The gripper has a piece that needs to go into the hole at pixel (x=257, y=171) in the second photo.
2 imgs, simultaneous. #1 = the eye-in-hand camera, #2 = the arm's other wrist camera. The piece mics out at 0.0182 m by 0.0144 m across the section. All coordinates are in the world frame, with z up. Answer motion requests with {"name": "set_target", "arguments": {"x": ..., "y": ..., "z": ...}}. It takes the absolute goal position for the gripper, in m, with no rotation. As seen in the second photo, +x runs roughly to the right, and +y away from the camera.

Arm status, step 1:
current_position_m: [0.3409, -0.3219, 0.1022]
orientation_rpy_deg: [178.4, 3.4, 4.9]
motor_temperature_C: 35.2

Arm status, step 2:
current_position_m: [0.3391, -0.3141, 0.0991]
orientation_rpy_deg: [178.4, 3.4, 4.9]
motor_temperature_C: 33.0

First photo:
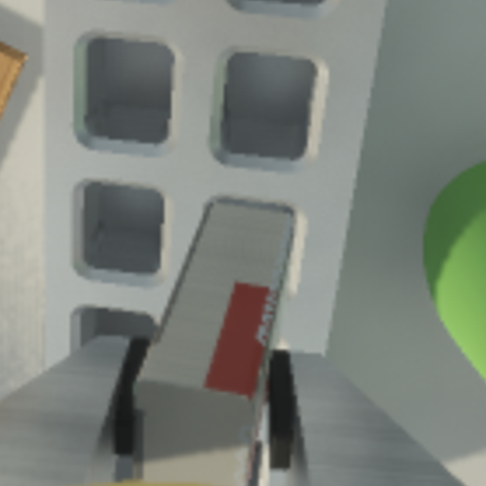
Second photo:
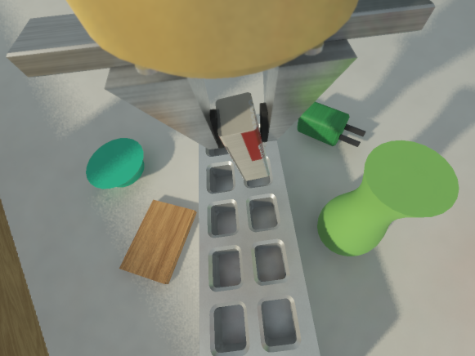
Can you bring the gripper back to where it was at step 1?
{"name": "set_target", "arguments": {"x": 0.3409, "y": -0.3219, "z": 0.1022}}

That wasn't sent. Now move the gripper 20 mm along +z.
{"name": "set_target", "arguments": {"x": 0.3391, "y": -0.3141, "z": 0.1191}}

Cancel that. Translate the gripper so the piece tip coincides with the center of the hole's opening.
{"name": "set_target", "arguments": {"x": 0.3385, "y": -0.3020, "z": 0.0668}}
